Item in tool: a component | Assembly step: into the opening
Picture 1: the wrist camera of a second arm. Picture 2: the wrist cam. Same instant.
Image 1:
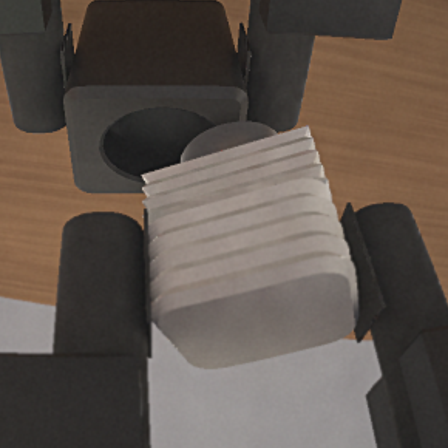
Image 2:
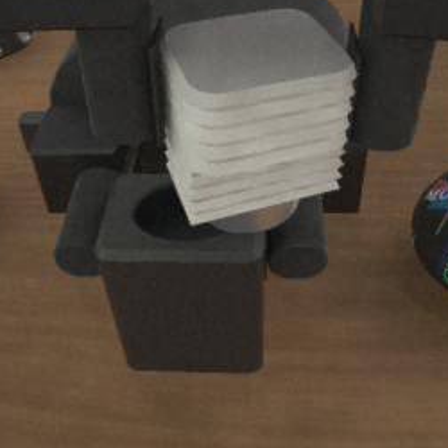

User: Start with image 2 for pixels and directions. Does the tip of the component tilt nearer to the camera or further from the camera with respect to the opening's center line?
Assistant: Further
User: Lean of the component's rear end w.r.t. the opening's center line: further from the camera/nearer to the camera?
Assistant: Nearer
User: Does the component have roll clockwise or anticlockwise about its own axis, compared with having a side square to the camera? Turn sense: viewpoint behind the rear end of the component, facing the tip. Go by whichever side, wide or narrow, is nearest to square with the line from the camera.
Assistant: Anticlockwise
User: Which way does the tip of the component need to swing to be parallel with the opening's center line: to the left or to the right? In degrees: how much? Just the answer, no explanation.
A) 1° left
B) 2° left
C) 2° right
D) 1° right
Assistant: C
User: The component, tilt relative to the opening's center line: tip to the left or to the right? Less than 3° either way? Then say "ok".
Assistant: ok
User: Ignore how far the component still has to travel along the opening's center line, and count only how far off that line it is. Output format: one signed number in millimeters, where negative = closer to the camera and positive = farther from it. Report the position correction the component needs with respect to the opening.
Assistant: 1
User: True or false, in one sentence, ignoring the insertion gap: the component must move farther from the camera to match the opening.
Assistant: True, it must move farther from the camera.
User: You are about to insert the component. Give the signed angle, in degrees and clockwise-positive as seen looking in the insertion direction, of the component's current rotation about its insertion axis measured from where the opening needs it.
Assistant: -21°
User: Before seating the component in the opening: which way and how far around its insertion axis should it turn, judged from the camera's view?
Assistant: clockwise 21°
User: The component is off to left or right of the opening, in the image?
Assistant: Right
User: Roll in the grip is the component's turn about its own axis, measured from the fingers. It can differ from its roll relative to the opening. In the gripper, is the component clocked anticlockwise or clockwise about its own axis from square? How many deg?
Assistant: Anticlockwise, 21°
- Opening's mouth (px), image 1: (162, 148)
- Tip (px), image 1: (230, 151)
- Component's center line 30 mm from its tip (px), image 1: (255, 286)
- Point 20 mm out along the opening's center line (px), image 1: (163, 227)
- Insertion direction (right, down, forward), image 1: [-0.01, -0.69, 0.72]
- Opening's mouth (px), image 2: (188, 208)
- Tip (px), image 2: (251, 206)
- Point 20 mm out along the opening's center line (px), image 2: (179, 128)
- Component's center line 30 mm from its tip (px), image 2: (254, 83)
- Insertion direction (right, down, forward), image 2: [0.01, 0.75, 0.66]
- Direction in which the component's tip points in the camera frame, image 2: [-0.03, 0.71, 0.71]
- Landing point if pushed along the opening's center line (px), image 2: (251, 209)
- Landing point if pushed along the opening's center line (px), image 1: (230, 148)
